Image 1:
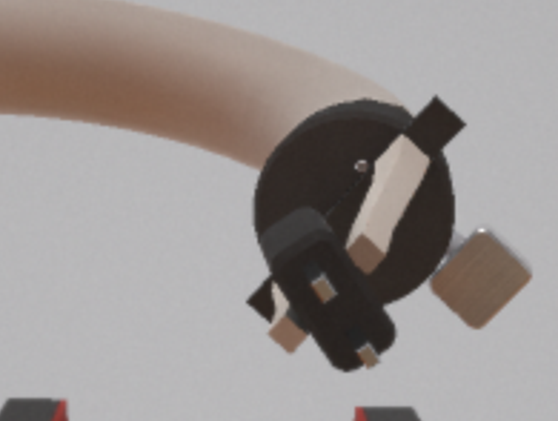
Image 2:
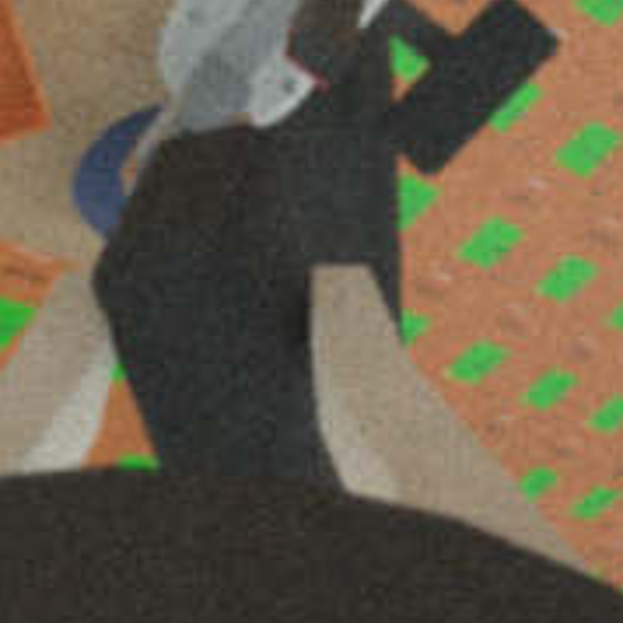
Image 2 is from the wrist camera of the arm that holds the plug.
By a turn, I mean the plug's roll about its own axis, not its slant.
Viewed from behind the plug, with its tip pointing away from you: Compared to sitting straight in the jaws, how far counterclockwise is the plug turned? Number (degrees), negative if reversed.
16.2
